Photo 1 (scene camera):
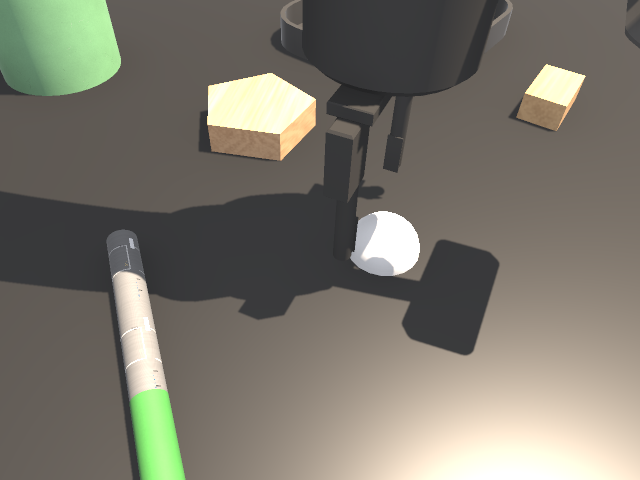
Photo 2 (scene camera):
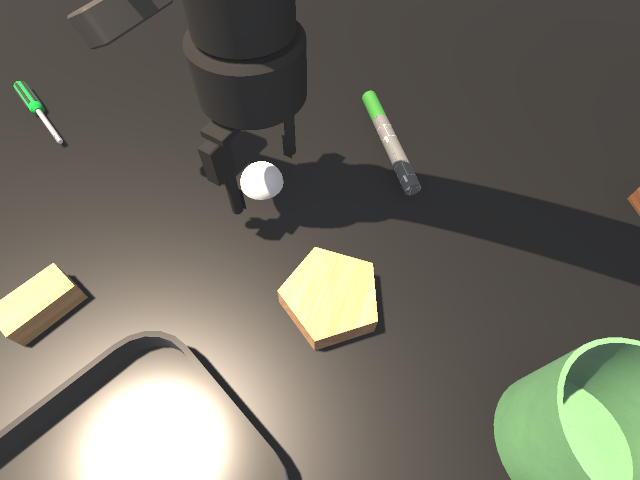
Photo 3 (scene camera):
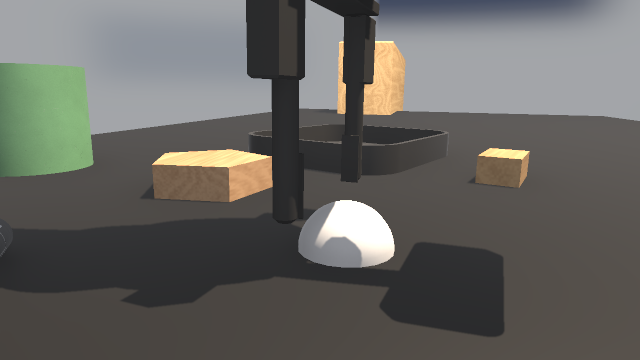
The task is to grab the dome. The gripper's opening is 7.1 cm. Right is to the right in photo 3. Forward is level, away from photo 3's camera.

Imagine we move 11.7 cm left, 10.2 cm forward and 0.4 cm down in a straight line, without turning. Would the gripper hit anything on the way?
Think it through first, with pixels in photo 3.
Path of the gripper's tip: [325, 196] to [154, 164]
Height above the table: 2.0 cm to 1.6 cm
After 7.5 cm, a finger hits the pentagonal block at [255, 160].
Answer: Yes
